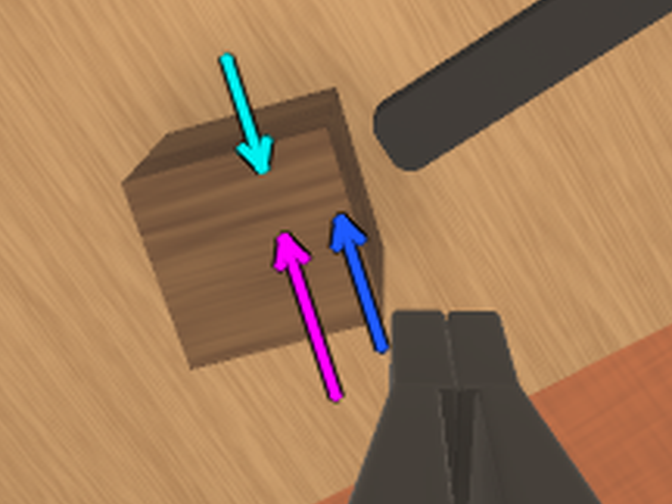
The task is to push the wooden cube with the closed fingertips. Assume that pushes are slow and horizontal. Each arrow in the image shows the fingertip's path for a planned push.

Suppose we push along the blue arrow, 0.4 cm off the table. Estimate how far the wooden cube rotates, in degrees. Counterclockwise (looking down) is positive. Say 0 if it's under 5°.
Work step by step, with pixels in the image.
The push goes from (382, 347) to (340, 219).
In the image, it goes mostly up.
The center of mass is at (267, 219). Projected to the push's height, it's at (276, 195).
The push's line passes right of the center of mass.
Pushing up, right of the center of mass, turns it counterclockwise.
Answer: 18
